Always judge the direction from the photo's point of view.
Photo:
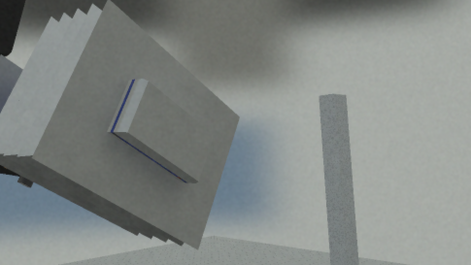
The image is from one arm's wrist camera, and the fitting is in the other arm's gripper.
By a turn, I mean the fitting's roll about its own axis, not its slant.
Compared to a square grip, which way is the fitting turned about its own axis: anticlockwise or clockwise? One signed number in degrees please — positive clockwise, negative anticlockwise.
14.5

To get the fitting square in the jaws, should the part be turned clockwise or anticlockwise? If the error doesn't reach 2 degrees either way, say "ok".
Anticlockwise
